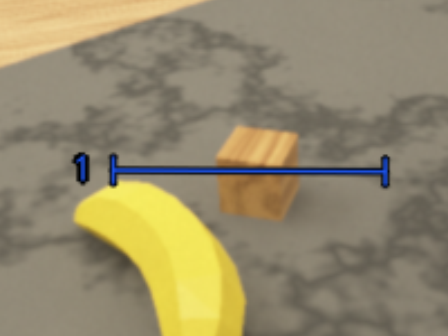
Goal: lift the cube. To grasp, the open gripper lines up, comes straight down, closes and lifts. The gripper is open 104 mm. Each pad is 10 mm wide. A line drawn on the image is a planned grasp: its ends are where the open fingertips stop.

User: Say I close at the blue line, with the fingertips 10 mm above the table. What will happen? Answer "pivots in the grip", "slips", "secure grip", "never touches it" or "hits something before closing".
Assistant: secure grip
